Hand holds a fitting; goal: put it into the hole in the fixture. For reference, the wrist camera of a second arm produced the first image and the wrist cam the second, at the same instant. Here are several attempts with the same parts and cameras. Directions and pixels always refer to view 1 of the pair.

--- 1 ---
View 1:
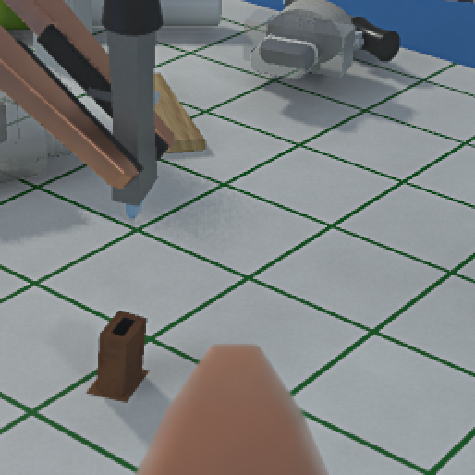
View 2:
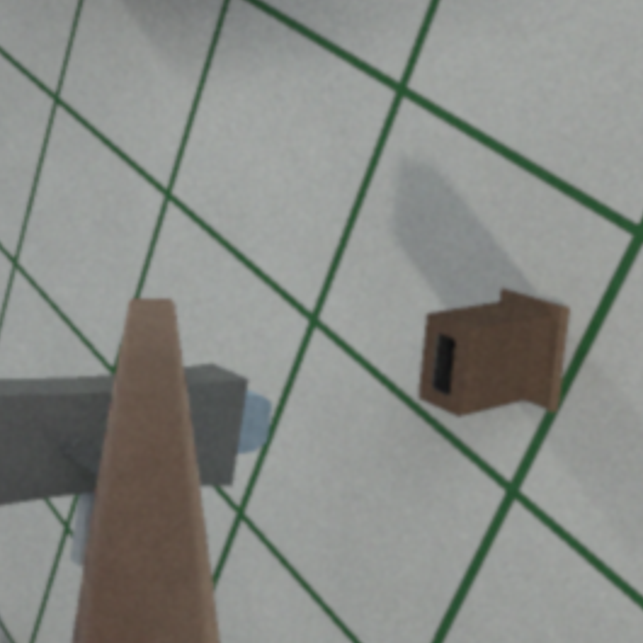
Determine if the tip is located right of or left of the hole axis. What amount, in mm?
right, 0.7 mm

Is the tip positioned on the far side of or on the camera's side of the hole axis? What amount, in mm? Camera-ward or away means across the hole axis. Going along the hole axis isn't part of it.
far side, 1.9 mm

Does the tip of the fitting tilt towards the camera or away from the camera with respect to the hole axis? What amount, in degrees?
away, 6°

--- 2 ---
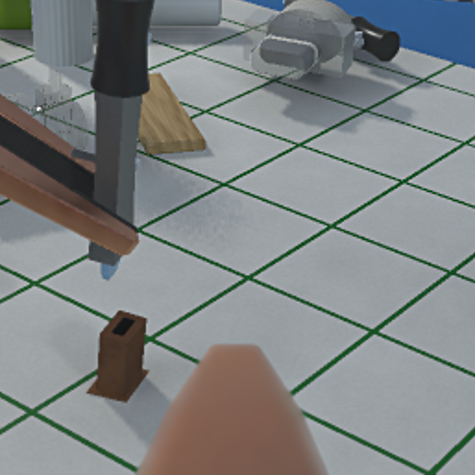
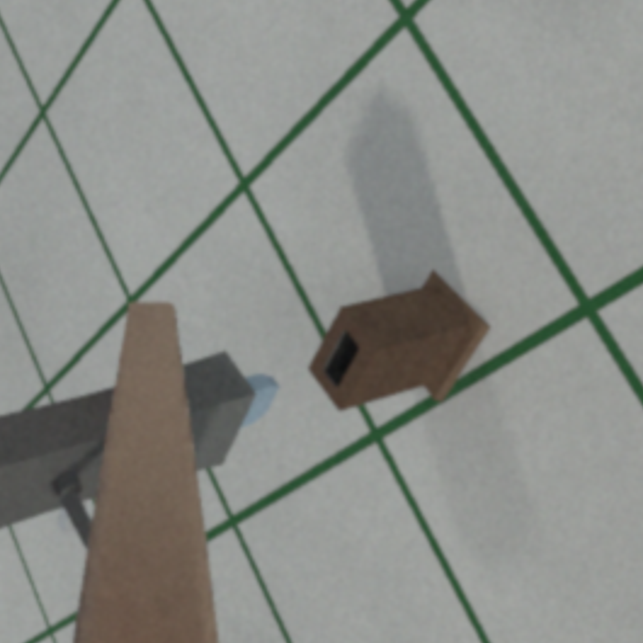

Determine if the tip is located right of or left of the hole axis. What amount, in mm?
left, 3.4 mm

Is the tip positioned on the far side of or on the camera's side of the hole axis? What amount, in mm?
camera's side, 0.6 mm

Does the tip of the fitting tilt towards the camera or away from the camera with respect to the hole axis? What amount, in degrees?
0°

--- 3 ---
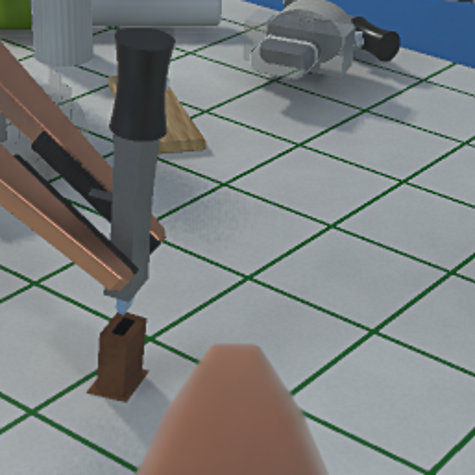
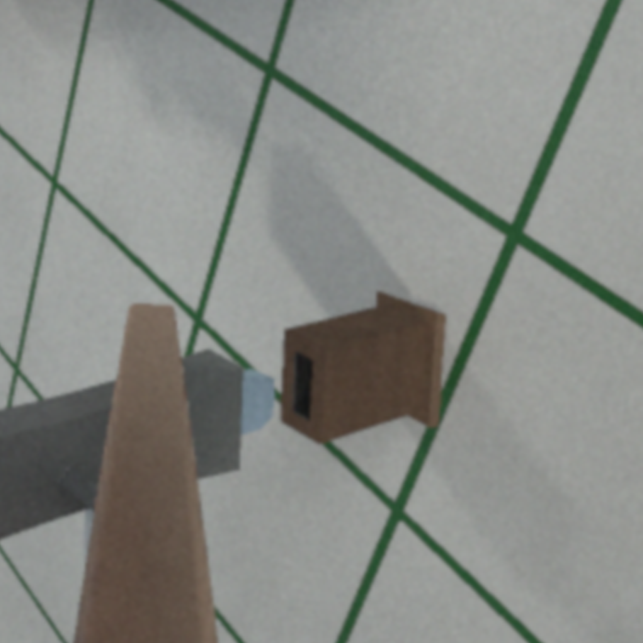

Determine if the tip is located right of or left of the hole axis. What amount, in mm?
0.0 mm

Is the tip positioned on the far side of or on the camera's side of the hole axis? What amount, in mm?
0.0 mm

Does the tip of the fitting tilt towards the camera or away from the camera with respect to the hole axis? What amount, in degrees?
0°

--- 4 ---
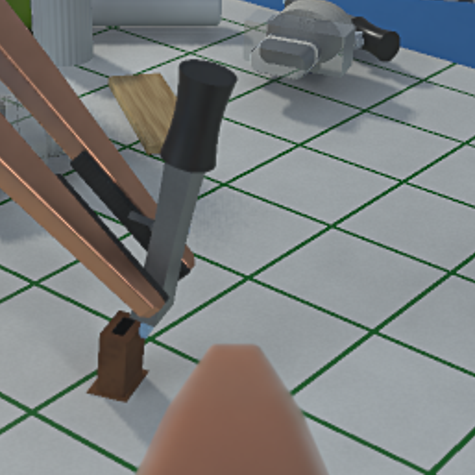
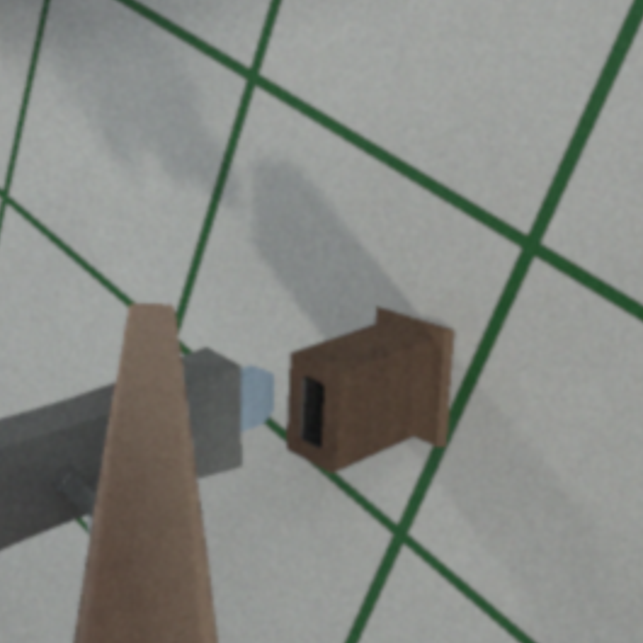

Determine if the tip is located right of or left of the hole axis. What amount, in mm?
right, 4.8 mm

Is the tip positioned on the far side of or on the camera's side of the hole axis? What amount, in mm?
camera's side, 2.2 mm

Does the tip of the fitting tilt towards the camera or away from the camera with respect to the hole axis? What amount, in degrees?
towards, 1°

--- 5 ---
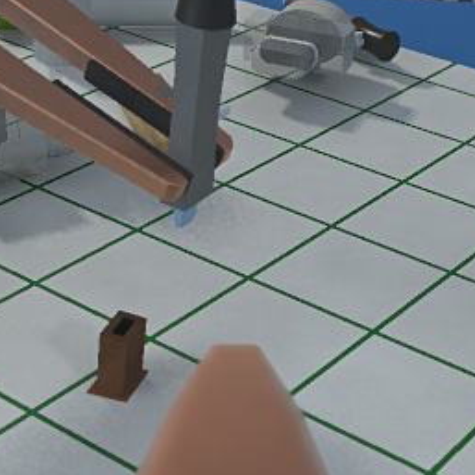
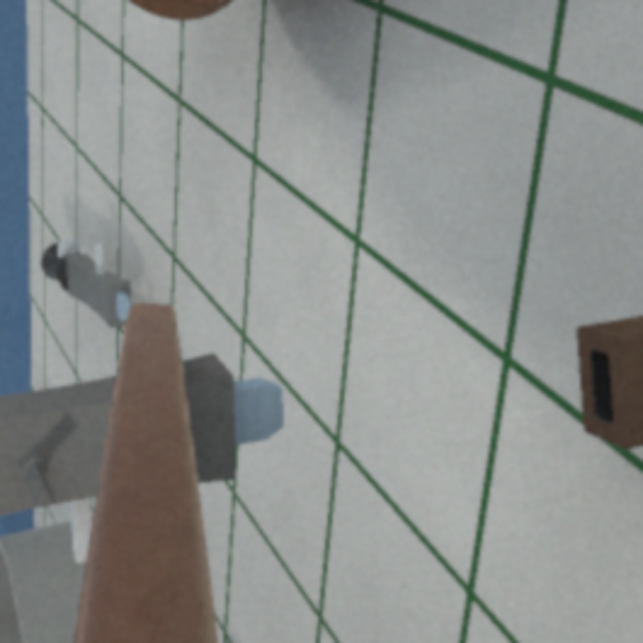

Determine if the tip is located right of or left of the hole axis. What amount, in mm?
right, 10.0 mm

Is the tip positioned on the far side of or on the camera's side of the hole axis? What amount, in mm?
camera's side, 3.7 mm

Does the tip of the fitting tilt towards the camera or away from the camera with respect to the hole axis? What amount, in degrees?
0°

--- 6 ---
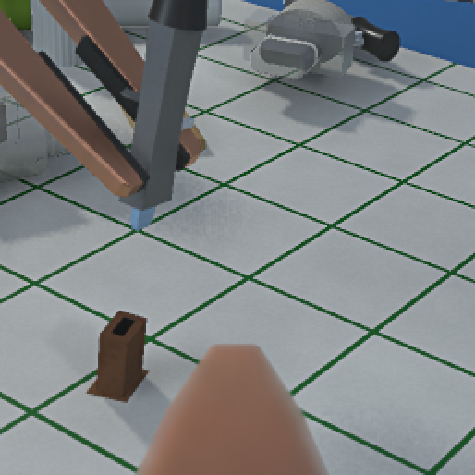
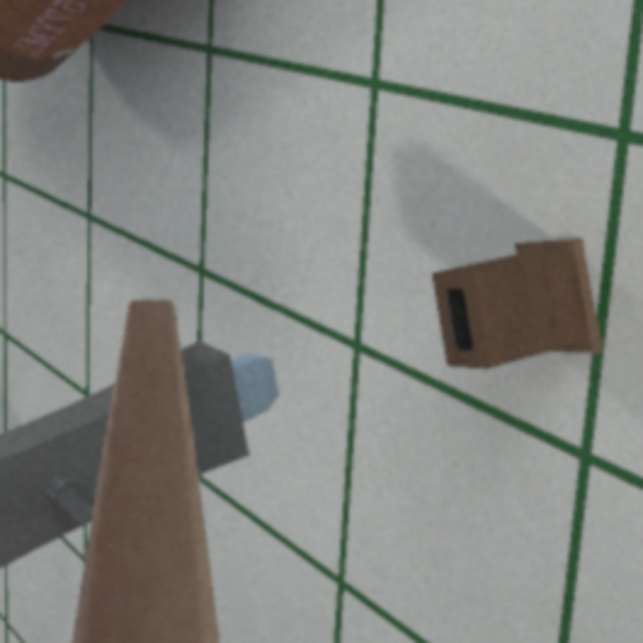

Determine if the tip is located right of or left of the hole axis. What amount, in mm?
right, 1.8 mm

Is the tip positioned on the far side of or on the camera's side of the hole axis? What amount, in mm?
far side, 0.5 mm

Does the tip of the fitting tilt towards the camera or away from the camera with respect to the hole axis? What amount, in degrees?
towards, 8°
